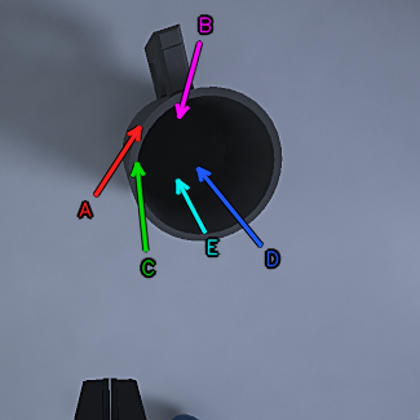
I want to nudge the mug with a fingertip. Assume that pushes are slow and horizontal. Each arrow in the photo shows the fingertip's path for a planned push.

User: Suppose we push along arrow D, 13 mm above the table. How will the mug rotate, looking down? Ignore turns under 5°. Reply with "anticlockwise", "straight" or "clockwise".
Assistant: straight
